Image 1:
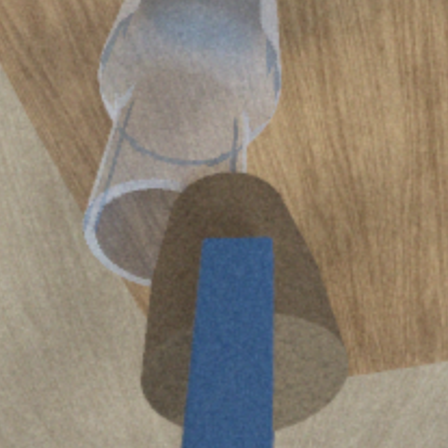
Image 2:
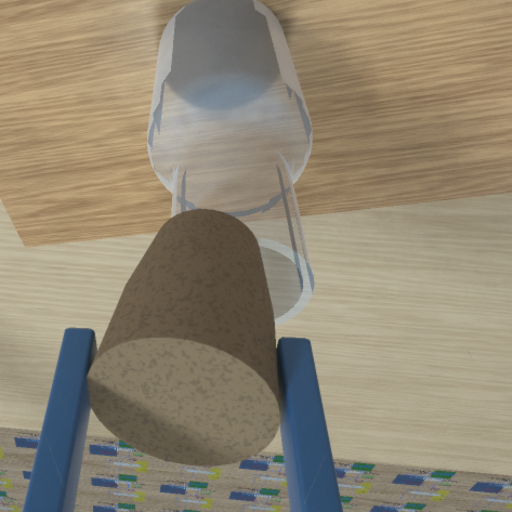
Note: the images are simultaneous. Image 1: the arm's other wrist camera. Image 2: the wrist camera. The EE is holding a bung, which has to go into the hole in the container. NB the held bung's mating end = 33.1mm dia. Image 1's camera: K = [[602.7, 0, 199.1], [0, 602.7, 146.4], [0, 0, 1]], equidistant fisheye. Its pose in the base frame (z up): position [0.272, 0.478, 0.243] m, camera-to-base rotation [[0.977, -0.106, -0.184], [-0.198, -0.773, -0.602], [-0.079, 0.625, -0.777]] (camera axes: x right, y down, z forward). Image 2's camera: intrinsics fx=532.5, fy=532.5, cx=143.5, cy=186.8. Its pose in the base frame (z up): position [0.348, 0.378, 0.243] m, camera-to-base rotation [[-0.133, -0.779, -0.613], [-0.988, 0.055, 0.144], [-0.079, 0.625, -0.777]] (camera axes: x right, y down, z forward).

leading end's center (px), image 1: (228, 220)
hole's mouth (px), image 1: (162, 239)
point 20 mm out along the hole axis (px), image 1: (151, 305)
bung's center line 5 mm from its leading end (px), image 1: (230, 234)
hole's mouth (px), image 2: (239, 288)
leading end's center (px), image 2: (206, 252)
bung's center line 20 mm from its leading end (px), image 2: (196, 309)
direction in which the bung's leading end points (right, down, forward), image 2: [0.21, -0.52, 0.83]
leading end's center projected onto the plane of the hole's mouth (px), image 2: (206, 243)
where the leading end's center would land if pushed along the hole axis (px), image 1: (229, 210)

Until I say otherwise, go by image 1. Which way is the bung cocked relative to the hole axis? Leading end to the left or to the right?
left

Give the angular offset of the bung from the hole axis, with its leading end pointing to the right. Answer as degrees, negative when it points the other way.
-5

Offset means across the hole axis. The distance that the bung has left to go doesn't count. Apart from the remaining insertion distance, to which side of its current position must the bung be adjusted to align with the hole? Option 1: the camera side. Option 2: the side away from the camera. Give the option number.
2

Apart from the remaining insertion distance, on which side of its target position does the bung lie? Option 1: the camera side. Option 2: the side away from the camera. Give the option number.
1

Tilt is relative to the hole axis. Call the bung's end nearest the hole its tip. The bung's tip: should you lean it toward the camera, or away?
toward

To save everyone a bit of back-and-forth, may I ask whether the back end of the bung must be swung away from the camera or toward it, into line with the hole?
Away

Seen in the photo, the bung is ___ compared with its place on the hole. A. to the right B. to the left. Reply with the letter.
A
